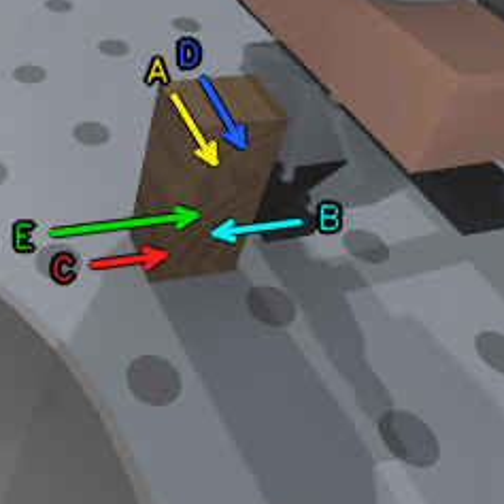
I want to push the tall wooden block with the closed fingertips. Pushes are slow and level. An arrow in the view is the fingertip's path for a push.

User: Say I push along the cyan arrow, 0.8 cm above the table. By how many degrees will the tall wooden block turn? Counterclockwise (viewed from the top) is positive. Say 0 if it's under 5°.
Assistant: 0
